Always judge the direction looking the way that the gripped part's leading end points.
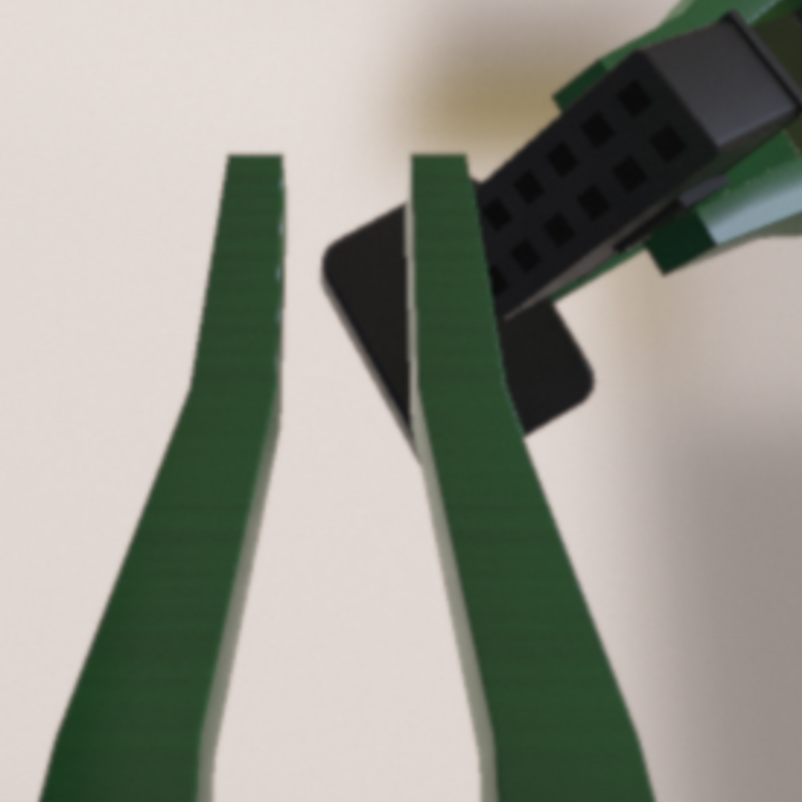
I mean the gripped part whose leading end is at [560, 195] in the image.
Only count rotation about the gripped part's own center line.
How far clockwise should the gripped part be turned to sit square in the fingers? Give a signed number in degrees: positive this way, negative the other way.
-4
